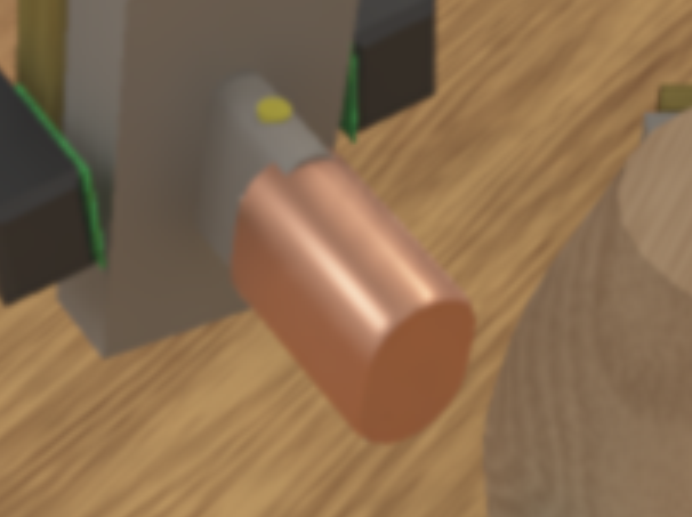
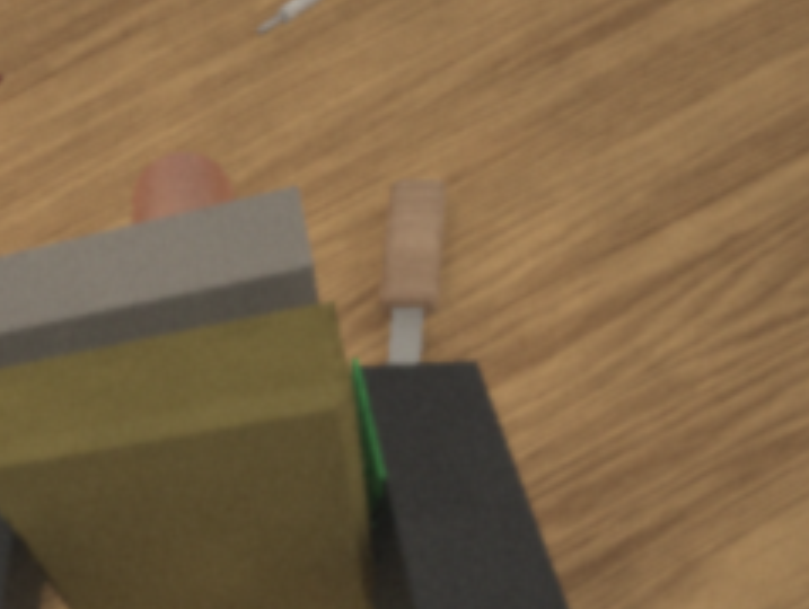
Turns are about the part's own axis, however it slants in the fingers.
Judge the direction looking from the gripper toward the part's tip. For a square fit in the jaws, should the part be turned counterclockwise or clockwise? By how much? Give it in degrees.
Clockwise, 11°

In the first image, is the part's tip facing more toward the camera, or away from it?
Toward
